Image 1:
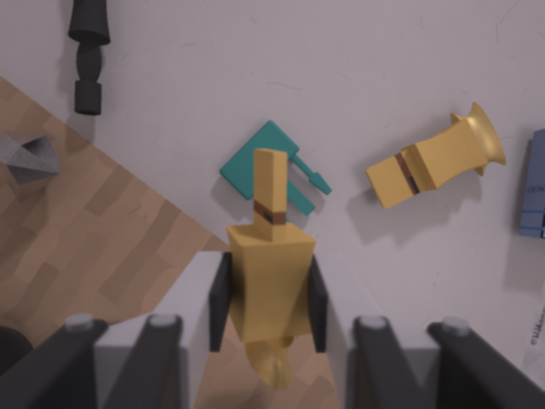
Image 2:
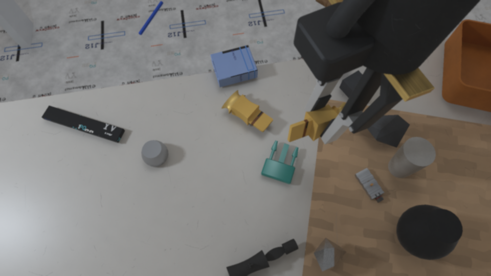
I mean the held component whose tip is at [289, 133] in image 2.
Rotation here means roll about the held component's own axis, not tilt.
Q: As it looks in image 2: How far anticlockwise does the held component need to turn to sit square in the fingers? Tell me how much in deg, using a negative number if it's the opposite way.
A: -16
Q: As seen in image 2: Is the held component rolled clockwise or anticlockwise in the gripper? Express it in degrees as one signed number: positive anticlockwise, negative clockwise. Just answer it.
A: 16
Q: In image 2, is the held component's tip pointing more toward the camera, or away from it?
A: Toward
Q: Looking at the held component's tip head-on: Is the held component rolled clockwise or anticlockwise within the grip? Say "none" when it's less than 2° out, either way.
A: Anticlockwise
